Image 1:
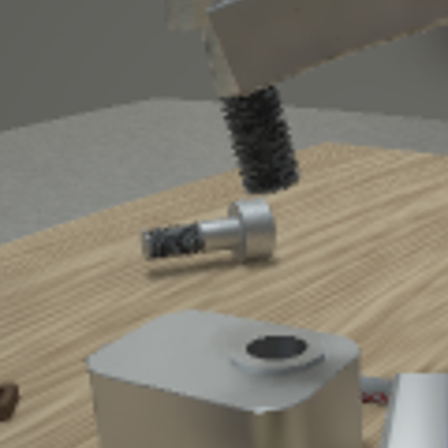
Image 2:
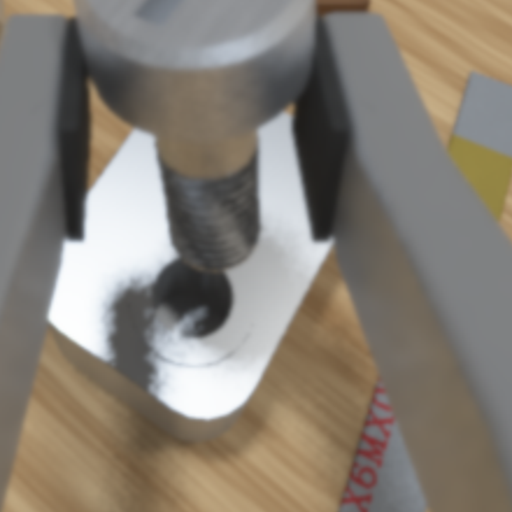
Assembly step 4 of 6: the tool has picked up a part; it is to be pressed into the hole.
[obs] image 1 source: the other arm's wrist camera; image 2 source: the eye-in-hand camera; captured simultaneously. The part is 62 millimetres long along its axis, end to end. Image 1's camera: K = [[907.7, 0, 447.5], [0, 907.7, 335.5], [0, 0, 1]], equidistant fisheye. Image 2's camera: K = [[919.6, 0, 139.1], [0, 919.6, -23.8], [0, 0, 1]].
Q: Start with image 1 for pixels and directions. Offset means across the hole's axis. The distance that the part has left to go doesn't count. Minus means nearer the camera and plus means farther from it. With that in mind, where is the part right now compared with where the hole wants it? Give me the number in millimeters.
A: +1.7 mm

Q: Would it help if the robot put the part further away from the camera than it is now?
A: No

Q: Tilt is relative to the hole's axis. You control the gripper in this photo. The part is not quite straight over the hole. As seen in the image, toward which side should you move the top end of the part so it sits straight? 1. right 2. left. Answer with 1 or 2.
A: 1

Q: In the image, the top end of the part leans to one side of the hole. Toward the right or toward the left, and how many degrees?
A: Toward the left, 13°

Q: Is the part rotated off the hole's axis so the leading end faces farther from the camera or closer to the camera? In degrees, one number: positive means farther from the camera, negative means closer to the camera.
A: +6
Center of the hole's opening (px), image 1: (276, 347)
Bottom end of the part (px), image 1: (272, 185)
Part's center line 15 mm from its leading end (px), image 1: (258, 131)
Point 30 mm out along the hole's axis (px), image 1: (272, 242)
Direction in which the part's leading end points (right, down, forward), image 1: [0.17, 0.85, 0.50]
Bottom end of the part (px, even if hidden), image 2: (214, 231)
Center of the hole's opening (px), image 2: (192, 295)
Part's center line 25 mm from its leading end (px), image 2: (207, 144)
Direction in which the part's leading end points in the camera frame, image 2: [0.10, 0.72, 0.69]
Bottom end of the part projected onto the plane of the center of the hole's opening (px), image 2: (201, 299)
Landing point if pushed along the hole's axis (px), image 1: (278, 344)
